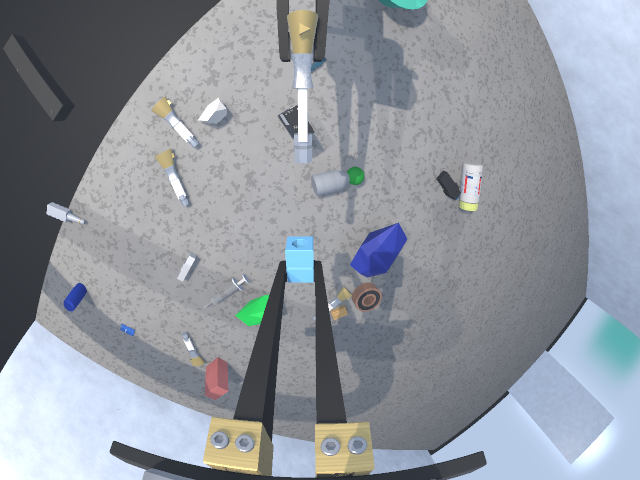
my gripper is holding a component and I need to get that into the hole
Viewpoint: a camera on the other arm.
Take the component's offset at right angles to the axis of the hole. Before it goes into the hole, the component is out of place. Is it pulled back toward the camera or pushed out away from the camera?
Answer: Pulled back
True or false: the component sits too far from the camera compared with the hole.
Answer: False
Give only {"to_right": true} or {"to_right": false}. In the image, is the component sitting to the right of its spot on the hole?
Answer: {"to_right": true}
